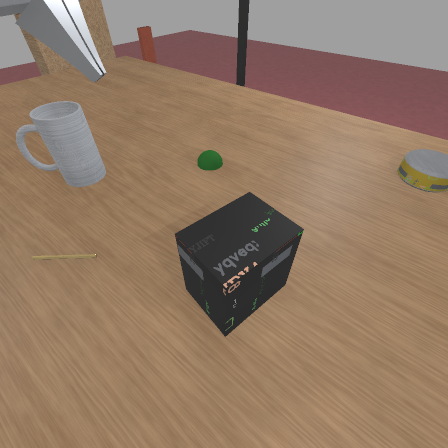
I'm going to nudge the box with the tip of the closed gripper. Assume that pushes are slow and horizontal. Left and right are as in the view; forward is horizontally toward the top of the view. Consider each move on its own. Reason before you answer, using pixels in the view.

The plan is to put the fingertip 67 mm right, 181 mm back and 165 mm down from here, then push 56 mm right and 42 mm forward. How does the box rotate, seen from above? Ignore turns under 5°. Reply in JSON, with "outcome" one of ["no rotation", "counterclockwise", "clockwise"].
Center of mass: [237, 262]
Path: [159, 306] to [213, 272]
Looking along the push, its line passes 27 mm left of the center of mass.
Pushing on the left turns it clockwise.
Answer: {"outcome": "clockwise"}

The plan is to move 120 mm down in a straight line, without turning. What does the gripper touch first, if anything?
Path of the gripper's tip: [100, 78] to [129, 171]
Height above the table: 174 mm to 54 mm
Nothing is in the way.
Answer: Nothing
